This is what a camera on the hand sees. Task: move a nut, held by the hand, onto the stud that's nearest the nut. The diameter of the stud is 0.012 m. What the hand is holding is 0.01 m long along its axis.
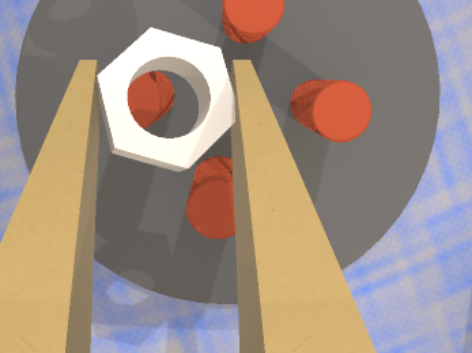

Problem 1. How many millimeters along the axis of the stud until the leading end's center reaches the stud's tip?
Unclear when looking along the axis: roughly 12 to 25 mm. A side view would help.
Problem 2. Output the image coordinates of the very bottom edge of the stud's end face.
[130, 130]
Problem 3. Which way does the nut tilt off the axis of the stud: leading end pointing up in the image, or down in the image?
down
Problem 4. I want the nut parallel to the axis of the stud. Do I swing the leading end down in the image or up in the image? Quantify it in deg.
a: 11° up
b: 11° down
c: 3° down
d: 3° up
a
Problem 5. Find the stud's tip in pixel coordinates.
[130, 100]
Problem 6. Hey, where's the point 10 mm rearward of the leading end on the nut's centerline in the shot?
[169, 97]
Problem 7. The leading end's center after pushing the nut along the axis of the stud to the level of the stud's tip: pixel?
[167, 103]
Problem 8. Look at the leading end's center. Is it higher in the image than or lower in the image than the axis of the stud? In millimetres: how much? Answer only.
lower, 0.4 mm
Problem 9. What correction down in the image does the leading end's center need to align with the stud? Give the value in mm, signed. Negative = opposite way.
-0.4
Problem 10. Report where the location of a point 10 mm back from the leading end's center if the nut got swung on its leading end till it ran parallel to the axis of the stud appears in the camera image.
[155, 110]
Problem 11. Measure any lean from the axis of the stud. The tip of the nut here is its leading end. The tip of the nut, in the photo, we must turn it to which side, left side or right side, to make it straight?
right
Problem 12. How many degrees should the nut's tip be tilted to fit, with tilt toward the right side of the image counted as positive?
12°
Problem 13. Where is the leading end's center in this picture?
[161, 107]
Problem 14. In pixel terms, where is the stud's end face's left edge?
[100, 100]
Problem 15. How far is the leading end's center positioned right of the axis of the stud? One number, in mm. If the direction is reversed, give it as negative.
+7.0
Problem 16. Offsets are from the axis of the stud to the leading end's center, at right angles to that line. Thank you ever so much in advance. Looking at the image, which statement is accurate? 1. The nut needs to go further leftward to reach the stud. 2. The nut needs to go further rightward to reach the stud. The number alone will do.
1
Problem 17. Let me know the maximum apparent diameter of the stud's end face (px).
61 px
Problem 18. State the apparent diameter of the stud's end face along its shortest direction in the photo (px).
60 px
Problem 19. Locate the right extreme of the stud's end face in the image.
[161, 100]
